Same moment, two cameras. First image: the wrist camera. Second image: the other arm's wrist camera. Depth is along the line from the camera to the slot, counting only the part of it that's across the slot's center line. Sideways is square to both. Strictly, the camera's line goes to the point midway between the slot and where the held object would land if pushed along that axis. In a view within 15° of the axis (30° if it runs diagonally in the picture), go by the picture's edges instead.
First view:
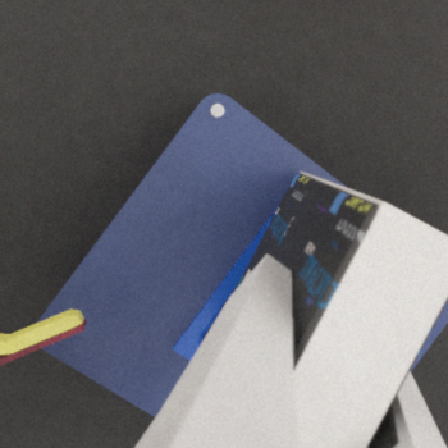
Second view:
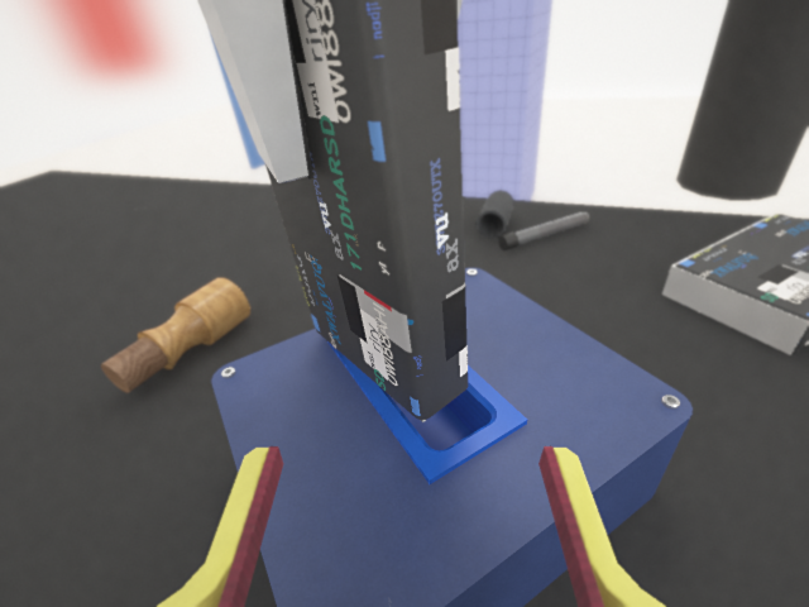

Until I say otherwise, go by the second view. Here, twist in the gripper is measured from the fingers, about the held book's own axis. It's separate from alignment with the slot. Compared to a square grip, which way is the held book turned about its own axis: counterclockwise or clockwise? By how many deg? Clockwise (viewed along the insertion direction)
10 deg counterclockwise
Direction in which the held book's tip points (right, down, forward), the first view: [-0.15, -0.12, 0.98]
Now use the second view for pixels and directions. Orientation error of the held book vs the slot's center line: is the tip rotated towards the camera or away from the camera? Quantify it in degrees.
1 deg away
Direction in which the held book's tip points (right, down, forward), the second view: [0.10, 0.80, 0.59]
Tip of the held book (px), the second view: [384, 356]
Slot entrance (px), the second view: [409, 368]
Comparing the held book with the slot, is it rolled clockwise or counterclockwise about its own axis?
Counterclockwise
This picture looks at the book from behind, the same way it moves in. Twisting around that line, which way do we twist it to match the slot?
Clockwise.
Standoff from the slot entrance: 2 mm
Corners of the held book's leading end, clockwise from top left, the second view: [317, 330], [356, 308], [468, 388], [424, 423]
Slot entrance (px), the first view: [276, 289]
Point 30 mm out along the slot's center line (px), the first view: [289, 318]
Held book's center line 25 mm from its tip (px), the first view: [291, 281]
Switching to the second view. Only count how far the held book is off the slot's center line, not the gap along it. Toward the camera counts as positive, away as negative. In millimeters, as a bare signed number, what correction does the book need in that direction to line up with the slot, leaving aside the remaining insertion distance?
6
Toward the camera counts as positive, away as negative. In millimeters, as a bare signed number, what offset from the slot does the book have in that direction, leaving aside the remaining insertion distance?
-6
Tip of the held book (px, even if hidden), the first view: [281, 262]
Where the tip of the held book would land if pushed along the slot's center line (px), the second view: [385, 359]
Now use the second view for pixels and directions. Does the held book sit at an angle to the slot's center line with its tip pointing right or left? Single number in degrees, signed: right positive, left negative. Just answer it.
1
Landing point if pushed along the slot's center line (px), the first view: [281, 261]
